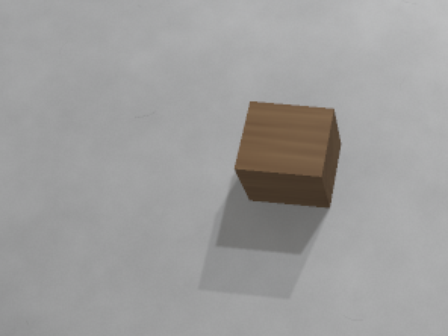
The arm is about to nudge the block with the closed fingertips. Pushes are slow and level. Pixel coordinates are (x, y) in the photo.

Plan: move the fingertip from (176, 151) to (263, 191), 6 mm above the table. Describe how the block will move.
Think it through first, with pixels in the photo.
In the photo, it goes mostly right.
The center of mass is at (290, 155). Projected to the push's height, it's at (294, 166).
The push's line passes below the center of mass.
Pushing right, below the center of mass, turns it counterclockwise.
Answer: It slides, and turns counterclockwise by about 30° (seen from above).
